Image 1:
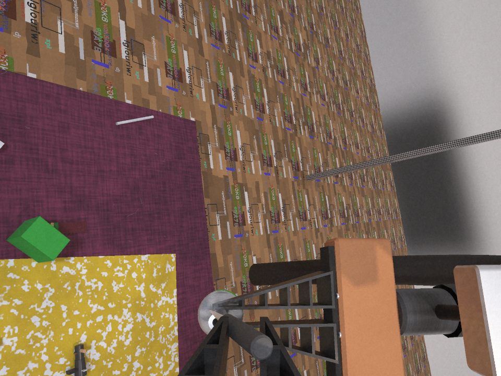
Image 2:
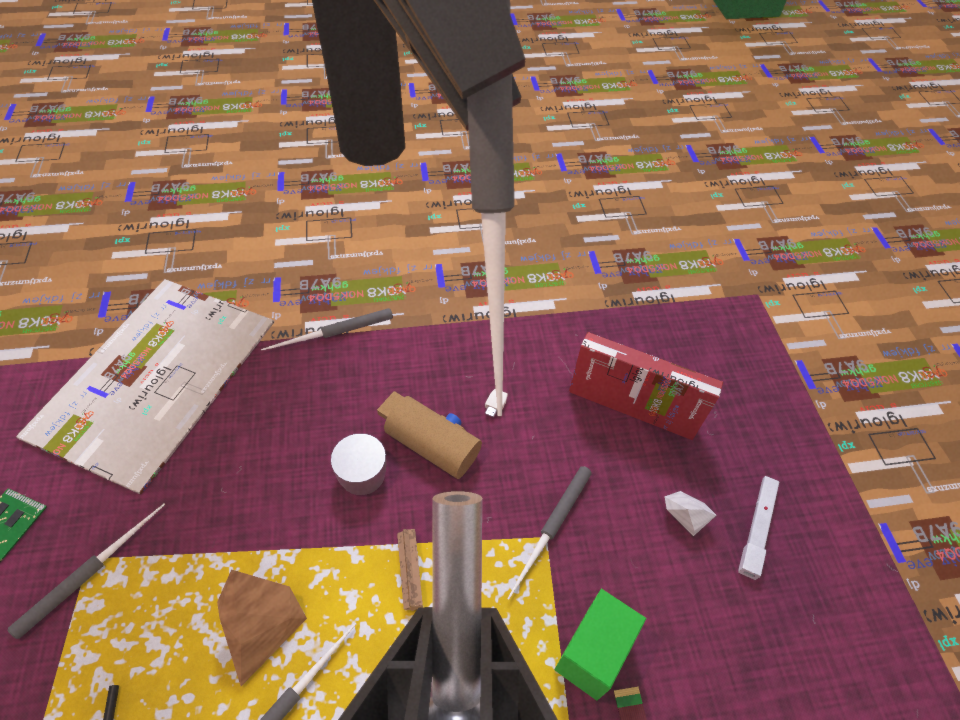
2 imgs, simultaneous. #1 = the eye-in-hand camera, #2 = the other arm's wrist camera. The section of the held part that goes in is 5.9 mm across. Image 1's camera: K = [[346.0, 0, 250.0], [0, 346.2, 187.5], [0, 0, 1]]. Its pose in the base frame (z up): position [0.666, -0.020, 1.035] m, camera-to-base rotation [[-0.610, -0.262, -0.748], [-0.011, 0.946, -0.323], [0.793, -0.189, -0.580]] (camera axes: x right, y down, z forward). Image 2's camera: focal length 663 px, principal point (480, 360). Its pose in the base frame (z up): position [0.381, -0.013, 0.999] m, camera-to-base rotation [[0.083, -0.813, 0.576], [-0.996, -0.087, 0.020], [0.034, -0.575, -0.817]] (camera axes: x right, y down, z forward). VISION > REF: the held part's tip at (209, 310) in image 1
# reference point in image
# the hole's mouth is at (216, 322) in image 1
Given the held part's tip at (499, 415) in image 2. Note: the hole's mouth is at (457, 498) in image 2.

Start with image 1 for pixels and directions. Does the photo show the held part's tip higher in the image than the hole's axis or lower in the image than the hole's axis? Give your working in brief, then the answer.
Leading end at (209, 310), hole at (216, 322)
Gap along the axis ≈ 21.4 mm
Pushed straight in, it lands at (211, 307)
Its miss has a component of 14.7 px up in the image
Scale that way ≈ 1.34 px/mm
Offset = 14.7 / 1.34 = 11.0 mm
Final answer: higher

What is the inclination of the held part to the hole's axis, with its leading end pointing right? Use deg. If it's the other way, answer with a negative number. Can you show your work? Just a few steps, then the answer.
Leading end at (209, 310)
50 mm back along its center line: (225, 321)
If it were straight, that would be at (203, 318)
The difference has a component of 22.5 px right
At about 1.68 px/mm, that's 22.5 / 1.68 = 13.4 mm
Its tail end leans asin(13.4 / 50) = 16° that way, so its leading end points left
Final answer: -16

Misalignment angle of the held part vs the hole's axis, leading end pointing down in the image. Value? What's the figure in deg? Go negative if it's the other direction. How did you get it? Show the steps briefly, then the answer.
Leading end at (209, 310)
50 mm back along its center line: (225, 321)
If it were straight, that would be at (203, 318)
The difference has a component of 3.8 px down in the image
At about 1.78 px/mm, that's 3.8 / 1.78 = 2.1 mm
Its tail end leans asin(2.1 / 50) = 2° that way, so its leading end points up in the image
Final answer: -2
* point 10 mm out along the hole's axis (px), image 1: (215, 324)
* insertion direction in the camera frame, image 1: [-0.03, 0.25, 0.97]
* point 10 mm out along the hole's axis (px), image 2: (457, 460)
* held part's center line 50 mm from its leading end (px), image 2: (493, 225)
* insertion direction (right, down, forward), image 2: [-0.01, 1.00, 0.07]
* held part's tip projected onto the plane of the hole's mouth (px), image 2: (499, 494)

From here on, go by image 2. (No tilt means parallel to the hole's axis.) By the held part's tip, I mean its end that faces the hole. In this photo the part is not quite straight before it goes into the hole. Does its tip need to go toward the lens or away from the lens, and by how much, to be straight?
Toward the lens, 16°

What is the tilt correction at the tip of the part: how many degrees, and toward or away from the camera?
16° toward the camera
